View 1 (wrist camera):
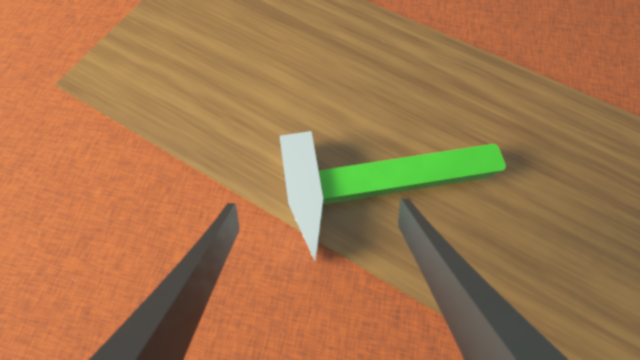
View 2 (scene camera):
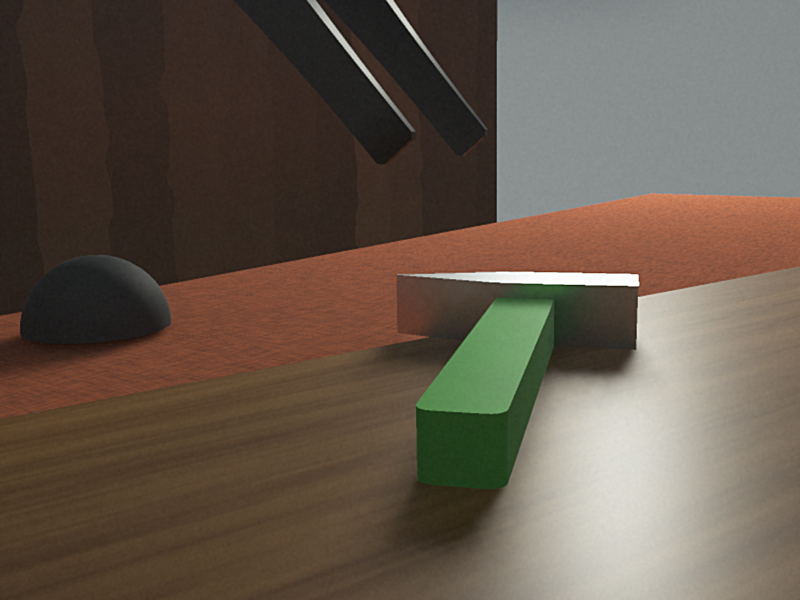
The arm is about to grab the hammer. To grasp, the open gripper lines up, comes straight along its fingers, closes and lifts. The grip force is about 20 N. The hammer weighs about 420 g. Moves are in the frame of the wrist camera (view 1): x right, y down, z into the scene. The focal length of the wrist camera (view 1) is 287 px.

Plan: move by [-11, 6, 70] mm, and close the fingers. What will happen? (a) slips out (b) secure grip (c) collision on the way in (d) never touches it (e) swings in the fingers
b

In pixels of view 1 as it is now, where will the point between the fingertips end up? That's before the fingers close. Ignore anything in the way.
[305, 210]

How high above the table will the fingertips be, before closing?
9 mm

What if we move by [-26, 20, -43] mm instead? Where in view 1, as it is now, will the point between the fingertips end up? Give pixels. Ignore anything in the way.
[250, 277]

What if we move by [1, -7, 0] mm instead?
[320, 200]

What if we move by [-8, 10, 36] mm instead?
[306, 222]

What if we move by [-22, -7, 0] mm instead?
[277, 200]

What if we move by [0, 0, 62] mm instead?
[319, 204]

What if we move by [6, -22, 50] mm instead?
[327, 174]

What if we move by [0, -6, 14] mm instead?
[318, 201]
